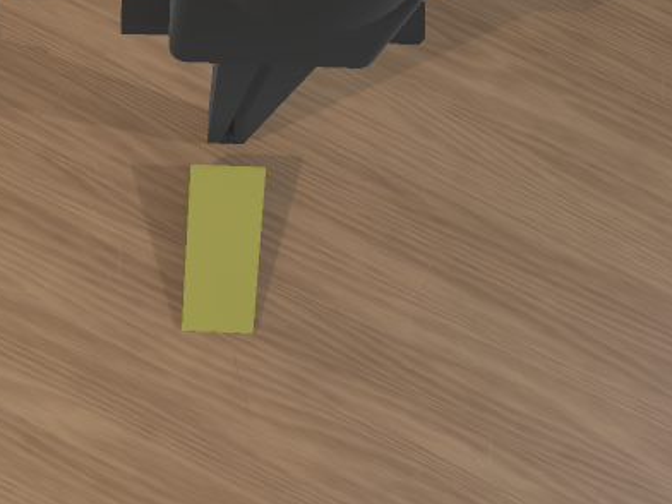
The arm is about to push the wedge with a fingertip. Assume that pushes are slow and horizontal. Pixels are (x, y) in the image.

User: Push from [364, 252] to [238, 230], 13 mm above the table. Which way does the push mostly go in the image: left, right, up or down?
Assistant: left

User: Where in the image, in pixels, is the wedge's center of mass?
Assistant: [221, 231]

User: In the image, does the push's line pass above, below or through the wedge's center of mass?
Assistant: Through it

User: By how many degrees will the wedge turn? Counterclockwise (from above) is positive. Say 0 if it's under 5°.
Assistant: 0
